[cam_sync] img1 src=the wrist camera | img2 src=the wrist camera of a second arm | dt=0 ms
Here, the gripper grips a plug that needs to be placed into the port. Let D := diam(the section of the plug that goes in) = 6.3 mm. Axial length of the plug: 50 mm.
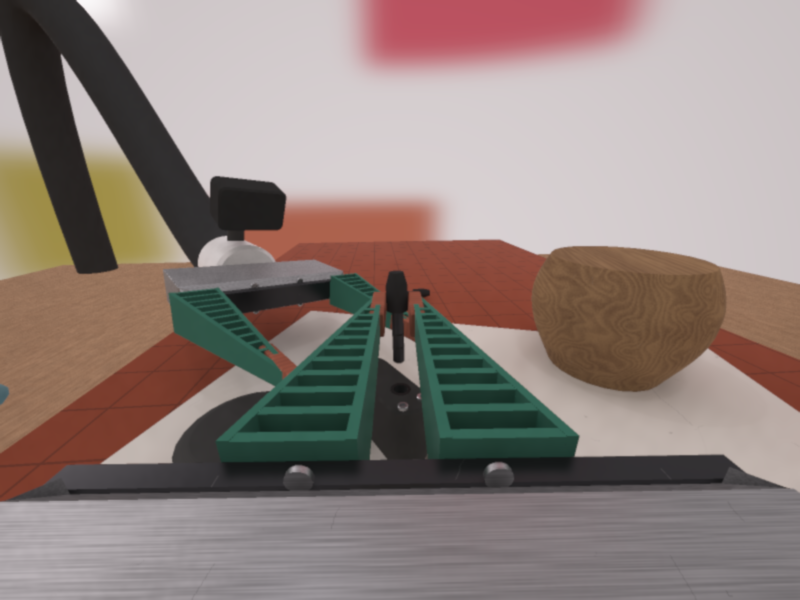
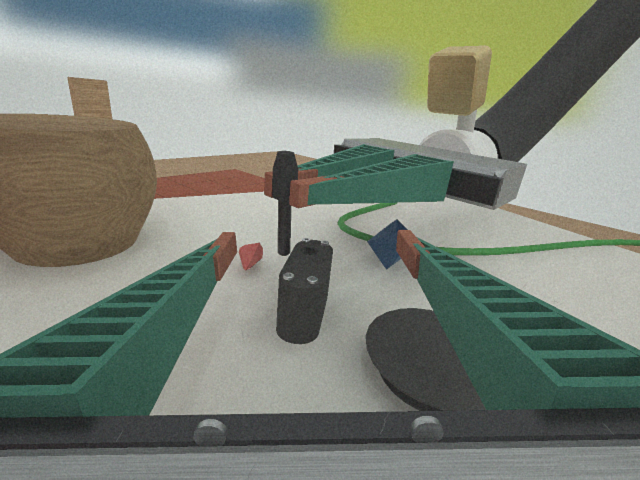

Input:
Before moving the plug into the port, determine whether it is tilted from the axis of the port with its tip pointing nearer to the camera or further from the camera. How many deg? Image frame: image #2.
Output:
Further, 3°

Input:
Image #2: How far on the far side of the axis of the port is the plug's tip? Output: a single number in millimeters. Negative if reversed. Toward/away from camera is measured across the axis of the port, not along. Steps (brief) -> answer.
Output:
Image #2: tip at [283, 253], port at [309, 250]
Image #1: tip at [398, 361], port at [400, 389]
Let g be the gap along the axis, d the offset away from image #2's camera, and s the offset to the right in image #2
s ≈ -13.1 mm
In image #2 it looks -2.7 mm out along the axis: 0.91 g + 0.42 d + 0.02 s = -2.7
In image #1 it looks 14.4 mm out along the axis: 0.81 g - 0.42 d - 0.42 s = 14.4
Solving: g = 3.8 mm, d = -13.9 mm
Answer: -13.9
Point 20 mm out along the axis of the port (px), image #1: [400, 353]
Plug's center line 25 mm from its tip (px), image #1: [397, 318]
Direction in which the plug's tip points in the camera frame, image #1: [0.03, 0.96, 0.28]
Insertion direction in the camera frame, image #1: [0.01, 0.94, 0.34]
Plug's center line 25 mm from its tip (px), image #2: [284, 207]
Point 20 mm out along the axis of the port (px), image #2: [312, 216]
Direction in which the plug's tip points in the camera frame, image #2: [-0.07, 0.89, 0.44]
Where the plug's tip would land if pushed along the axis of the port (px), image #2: [283, 260]
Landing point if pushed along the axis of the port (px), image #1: [399, 367]
